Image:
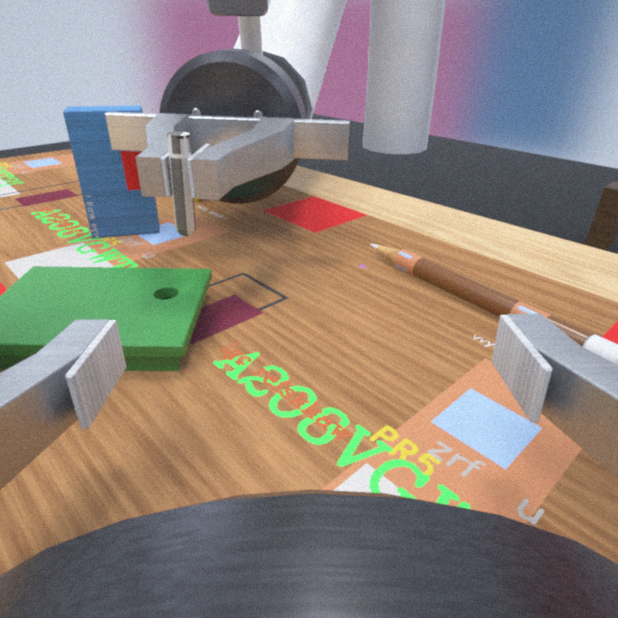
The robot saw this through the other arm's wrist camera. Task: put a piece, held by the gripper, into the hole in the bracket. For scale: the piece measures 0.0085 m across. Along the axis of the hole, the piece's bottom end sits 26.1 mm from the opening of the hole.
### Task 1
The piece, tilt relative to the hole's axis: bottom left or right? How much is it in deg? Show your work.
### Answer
Bottom at [186, 235]
30 mm back along its center line: [180, 164]
If it were straight, that would be at [178, 165]
The difference has a component of 2.9 px right
At about 2.58 px/mm, that's 2.9 / 2.58 = 1.1 mm
Its upper end leans asin(1.1 / 30) = 2° that way, so its bottom points left
Final answer: Left, 2°

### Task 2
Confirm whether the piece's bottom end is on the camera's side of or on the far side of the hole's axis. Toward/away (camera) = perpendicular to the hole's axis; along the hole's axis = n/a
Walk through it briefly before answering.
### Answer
Bottom at [186, 235], hole at [165, 293]
Gap along the axis ≈ 26.1 mm
Pushed straight in, it lands at [192, 288]
Its miss has a component of 1.6 px away from the camera
Scale that way ≈ 1.04 px/mm
Offset = 1.6 / 1.04 = 1.5 mm
Final answer: Far side

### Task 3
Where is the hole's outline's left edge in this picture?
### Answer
[153, 294]

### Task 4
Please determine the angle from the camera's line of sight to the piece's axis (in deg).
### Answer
69°

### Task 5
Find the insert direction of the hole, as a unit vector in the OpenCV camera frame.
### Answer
[-0.02, 0.86, 0.52]

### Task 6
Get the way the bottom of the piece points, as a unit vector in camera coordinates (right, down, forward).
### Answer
[-0.05, 0.87, 0.50]

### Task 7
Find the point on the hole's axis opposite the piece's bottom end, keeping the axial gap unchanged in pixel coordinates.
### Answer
[157, 239]

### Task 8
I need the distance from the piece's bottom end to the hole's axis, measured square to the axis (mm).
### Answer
12.1 mm
